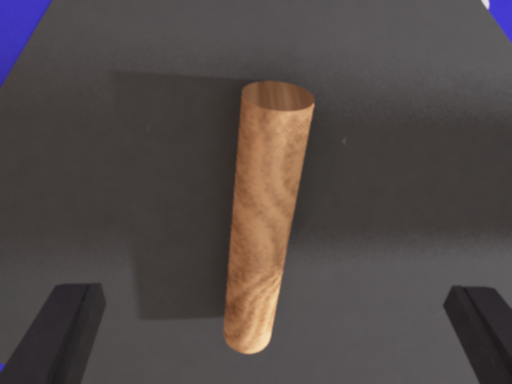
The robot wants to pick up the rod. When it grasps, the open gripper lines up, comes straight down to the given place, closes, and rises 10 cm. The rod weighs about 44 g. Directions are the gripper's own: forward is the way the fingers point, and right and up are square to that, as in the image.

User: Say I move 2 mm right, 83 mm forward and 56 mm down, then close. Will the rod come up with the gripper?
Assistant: Yes
